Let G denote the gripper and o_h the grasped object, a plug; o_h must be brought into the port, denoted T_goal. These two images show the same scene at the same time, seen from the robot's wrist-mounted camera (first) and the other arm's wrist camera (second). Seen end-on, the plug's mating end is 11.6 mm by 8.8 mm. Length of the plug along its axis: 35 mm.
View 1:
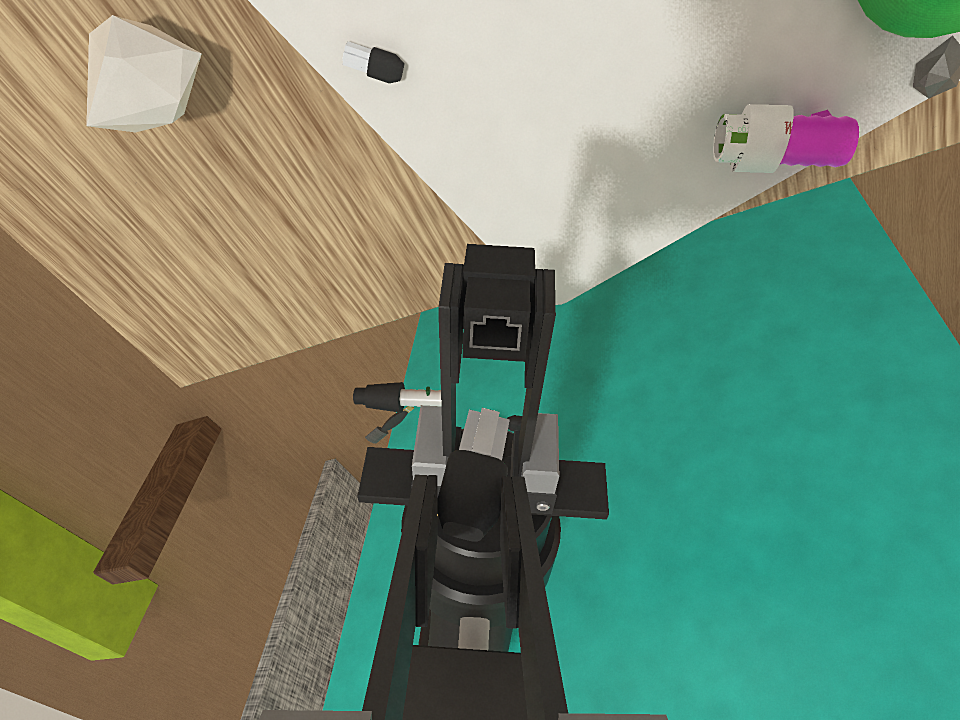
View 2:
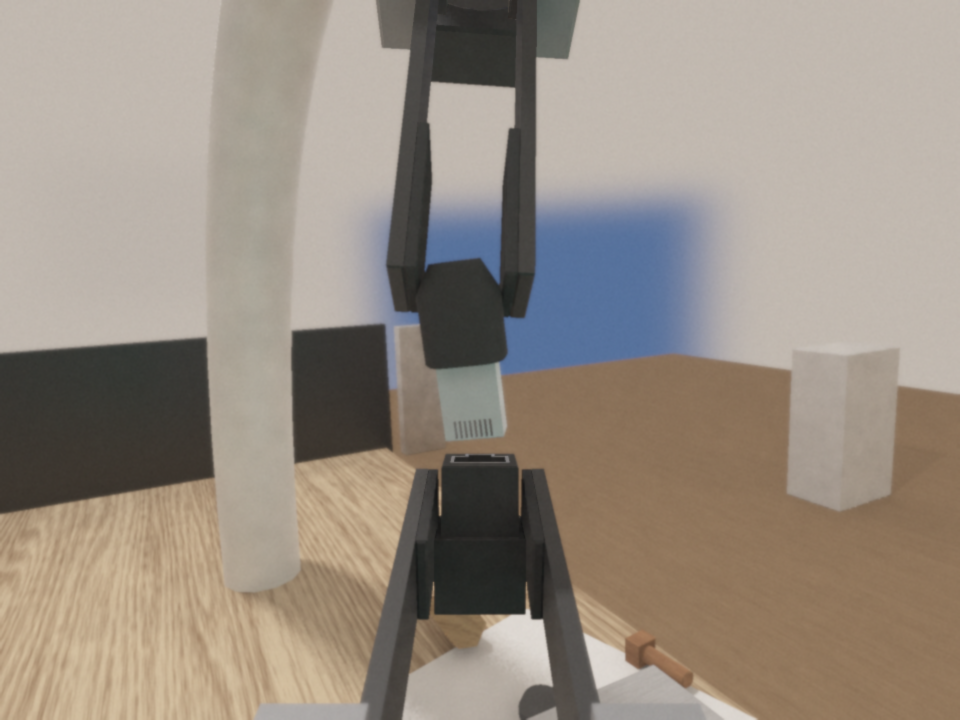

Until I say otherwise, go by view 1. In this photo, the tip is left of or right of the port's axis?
Left

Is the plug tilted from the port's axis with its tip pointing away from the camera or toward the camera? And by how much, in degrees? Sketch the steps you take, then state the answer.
If it were straight, the plug would be seen about 44° from end-on
It's seen about 53° from end-on
Its back end leans 53 - 44 = 9° away from the camera, so its tip points toward the camera
So: Toward, 9 deg

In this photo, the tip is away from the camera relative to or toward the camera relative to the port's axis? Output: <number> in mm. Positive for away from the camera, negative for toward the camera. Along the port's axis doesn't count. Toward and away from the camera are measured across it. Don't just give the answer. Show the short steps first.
View 1: tip at (487,420), port at (495,336)
View 2: tip at (477,434), port at (480,459)
Let g be the gap along the axis, d the offset away from view 1's camera, and s the offset to the right in view 1
s ≈ -0.8 mm
In view 1 it looks 23.9 mm out along the axis: 0.59 g + 0.81 d = 23.9
In view 2 it looks 4.9 mm out along the axis: 0.98 g - 0.19 d = 4.9
Solving: g = 9.4 mm, d = 22.7 mm
So: +22.7

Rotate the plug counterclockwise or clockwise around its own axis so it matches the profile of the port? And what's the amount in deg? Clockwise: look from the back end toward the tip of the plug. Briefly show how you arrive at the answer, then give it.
Across its tip, its midline runs from (467,415) to (507,425)
Matched to the port, that would run from (467,417) to (507,424)
So it's rolled about 8° clockwise
So: Counterclockwise, 8 deg

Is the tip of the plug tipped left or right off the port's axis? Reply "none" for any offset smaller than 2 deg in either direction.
Right

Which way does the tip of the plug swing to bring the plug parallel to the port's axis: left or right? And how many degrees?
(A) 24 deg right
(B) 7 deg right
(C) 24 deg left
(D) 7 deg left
D

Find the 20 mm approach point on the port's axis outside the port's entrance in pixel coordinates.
(492,384)

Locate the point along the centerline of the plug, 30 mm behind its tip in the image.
(466,515)

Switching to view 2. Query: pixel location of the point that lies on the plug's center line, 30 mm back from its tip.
(457,285)

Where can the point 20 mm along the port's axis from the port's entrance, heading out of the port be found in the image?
(480,375)

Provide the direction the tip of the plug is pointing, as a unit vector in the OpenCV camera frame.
[0.12, 0.98, 0.18]

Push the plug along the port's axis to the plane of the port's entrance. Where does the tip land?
(477,480)

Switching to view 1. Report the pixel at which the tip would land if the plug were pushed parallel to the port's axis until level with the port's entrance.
(488,398)

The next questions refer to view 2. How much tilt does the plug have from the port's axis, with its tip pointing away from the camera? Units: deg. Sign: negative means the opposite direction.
+9

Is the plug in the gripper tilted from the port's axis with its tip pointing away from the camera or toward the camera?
Away

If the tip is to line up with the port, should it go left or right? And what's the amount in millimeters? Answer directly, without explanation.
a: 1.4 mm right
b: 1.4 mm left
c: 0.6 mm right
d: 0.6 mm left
c

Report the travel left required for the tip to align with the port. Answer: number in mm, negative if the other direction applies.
-0.6
